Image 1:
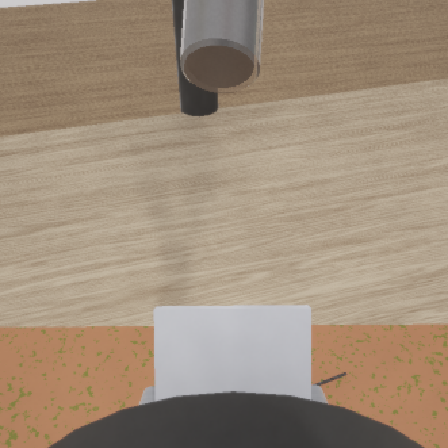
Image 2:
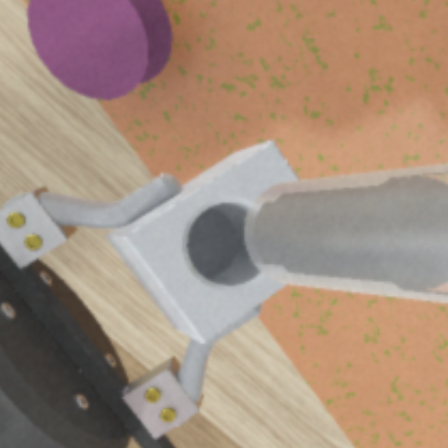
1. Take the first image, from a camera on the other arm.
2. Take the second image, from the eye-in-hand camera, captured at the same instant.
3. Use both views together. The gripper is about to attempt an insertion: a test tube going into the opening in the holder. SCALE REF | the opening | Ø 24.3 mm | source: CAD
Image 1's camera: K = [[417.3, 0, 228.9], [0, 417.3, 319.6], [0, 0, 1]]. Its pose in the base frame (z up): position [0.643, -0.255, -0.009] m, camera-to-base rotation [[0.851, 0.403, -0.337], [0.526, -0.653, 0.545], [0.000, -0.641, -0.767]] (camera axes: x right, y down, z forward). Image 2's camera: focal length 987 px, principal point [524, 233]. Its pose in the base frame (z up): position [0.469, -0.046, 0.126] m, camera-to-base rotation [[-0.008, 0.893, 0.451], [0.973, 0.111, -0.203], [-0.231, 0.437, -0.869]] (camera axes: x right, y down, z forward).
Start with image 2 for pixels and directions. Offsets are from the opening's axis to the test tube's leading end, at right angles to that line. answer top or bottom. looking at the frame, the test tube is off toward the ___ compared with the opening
top

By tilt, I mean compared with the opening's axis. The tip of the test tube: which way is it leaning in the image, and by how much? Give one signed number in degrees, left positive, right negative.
7°

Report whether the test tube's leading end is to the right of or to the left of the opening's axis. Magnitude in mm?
0.1 mm left
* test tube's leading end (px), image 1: [219, 71]
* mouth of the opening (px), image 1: [231, 306]
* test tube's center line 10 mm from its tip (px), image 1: [221, 39]
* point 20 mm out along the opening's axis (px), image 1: [230, 237]
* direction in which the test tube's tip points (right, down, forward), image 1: [-0.06, 1.00, -0.07]
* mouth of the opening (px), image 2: [231, 244]
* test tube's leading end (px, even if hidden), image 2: [293, 232]
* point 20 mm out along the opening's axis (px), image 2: [246, 244]
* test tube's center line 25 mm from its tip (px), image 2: [339, 232]
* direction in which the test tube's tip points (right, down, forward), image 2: [-0.57, 0.00, 0.82]
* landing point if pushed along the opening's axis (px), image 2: [231, 232]
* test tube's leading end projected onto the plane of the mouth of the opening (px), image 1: [222, 306]
